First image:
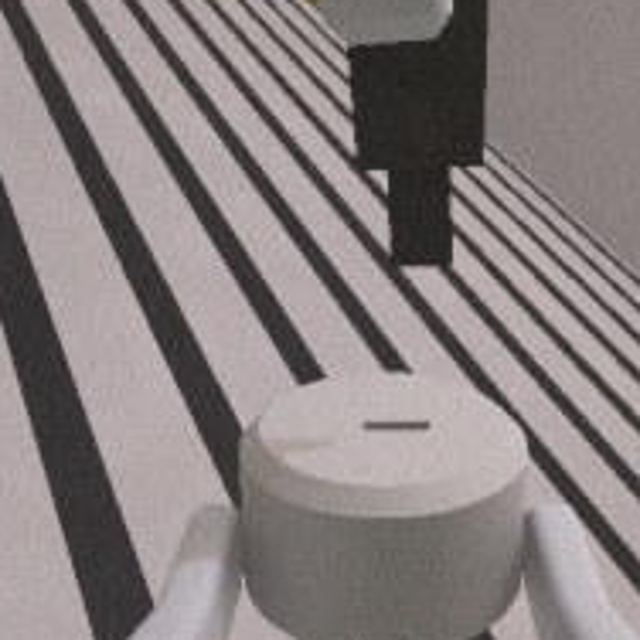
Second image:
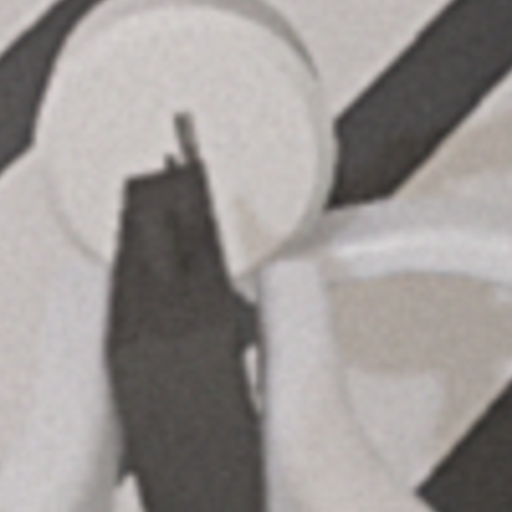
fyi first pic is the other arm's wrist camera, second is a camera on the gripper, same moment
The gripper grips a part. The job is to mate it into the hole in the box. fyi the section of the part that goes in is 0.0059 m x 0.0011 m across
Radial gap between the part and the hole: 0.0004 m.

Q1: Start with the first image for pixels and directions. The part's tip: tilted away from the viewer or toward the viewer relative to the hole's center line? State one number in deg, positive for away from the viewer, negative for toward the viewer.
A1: 1

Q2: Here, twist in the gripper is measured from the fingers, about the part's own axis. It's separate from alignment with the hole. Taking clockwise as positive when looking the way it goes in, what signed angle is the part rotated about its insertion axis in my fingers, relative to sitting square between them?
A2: -12°

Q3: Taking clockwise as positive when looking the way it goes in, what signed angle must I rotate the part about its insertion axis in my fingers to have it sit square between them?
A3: 12°

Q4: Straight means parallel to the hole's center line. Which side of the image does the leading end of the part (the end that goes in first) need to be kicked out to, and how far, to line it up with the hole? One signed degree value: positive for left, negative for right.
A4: 2°

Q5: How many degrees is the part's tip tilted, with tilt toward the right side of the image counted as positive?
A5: 2°
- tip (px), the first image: (421, 265)
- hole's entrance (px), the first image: (395, 424)
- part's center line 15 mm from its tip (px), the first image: (417, 109)
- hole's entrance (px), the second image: (188, 146)
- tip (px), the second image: (177, 185)
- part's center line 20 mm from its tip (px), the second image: (183, 295)
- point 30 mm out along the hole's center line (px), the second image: (189, 278)
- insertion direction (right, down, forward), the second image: [-0.01, -0.15, 0.99]
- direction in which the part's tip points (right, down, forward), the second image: [-0.04, -0.19, 0.98]
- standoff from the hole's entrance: 16 mm
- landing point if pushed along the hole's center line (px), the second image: (178, 124)
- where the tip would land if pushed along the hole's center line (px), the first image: (419, 422)

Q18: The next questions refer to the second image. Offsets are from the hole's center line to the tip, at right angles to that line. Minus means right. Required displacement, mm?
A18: -1 mm
